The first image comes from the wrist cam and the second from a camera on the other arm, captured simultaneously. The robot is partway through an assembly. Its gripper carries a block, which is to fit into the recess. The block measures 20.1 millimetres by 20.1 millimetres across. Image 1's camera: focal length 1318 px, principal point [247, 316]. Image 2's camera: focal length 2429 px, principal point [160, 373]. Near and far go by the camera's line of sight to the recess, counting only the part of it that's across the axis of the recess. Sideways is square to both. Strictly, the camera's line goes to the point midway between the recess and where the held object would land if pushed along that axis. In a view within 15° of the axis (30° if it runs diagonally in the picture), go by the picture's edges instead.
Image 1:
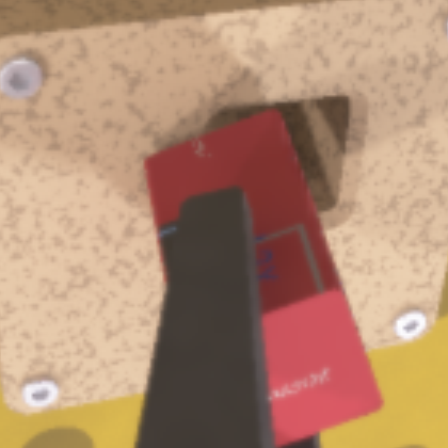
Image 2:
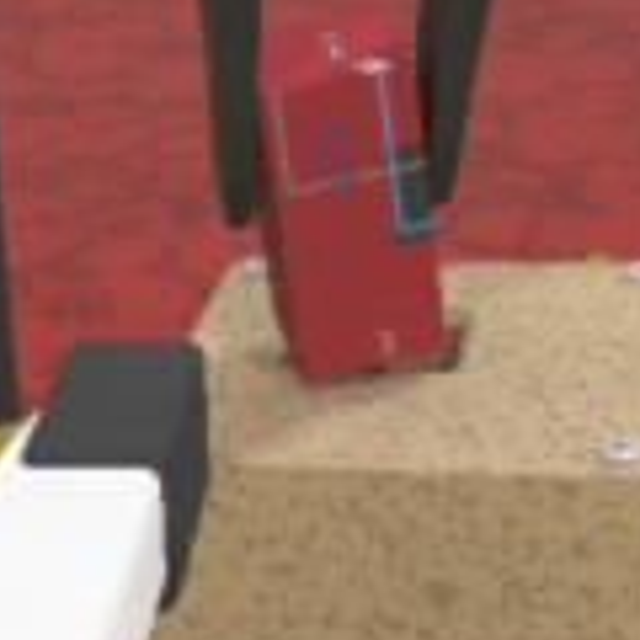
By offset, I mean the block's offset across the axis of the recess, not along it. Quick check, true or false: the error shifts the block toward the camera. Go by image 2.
True

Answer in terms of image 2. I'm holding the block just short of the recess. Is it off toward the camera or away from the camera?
It's off toward the camera.

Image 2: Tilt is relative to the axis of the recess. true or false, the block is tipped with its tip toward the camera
false

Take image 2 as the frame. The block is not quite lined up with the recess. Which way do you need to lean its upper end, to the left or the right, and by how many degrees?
To the right, 5°

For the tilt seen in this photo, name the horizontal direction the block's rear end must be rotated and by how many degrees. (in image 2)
Right, 5°

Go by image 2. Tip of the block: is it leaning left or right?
Right.

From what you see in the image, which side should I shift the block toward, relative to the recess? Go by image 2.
The right

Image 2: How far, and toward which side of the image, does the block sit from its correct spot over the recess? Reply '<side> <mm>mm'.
left 2.9mm

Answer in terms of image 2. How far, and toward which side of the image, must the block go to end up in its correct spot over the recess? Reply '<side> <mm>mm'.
right 2.9mm

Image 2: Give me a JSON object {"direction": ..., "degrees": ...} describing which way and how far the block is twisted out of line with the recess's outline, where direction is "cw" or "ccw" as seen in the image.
{"direction": "ccw", "degrees": 21}

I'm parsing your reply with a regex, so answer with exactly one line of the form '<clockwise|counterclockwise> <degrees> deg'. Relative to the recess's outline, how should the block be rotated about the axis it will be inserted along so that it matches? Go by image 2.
clockwise 21 deg

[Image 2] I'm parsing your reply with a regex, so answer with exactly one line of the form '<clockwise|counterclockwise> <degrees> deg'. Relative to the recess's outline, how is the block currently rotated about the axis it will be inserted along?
counterclockwise 21 deg
